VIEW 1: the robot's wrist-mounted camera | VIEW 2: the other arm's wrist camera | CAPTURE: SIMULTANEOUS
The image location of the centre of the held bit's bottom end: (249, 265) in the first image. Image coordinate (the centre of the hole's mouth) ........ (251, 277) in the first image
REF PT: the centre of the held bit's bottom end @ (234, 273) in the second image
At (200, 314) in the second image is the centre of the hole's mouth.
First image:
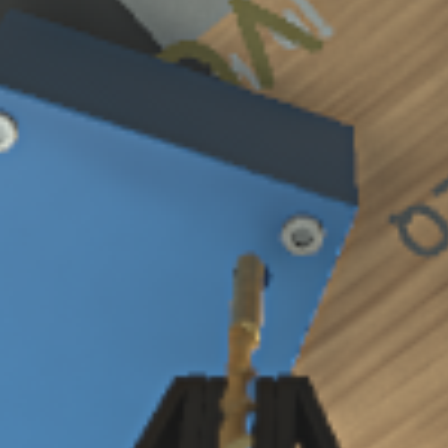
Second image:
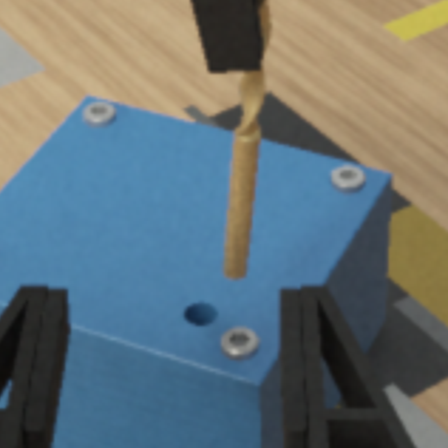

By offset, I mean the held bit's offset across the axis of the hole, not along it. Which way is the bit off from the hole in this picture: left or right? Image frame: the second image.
right
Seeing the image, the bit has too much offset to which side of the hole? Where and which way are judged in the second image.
The right
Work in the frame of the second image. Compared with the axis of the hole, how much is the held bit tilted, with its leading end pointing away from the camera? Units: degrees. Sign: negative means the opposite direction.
1.3
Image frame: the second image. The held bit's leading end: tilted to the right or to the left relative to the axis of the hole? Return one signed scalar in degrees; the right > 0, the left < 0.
-5.2
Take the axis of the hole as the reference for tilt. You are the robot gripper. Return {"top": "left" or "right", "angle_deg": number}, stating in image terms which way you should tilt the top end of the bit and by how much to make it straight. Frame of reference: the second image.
{"top": "left", "angle_deg": 5.2}
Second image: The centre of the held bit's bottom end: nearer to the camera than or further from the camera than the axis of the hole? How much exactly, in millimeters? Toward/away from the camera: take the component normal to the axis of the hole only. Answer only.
Nearer, 0.7 mm
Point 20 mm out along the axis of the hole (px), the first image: (245, 345)
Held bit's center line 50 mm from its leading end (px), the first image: (238, 427)
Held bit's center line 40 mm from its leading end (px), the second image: (257, 32)
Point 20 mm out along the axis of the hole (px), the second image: (195, 204)
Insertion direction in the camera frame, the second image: [0.02, 0.75, 0.66]
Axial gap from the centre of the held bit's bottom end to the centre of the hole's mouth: 8.1 mm
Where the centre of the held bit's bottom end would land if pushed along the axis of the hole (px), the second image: (235, 315)
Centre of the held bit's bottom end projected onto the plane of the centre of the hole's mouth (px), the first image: (251, 240)
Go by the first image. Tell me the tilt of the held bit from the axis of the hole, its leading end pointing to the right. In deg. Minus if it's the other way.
-0.2
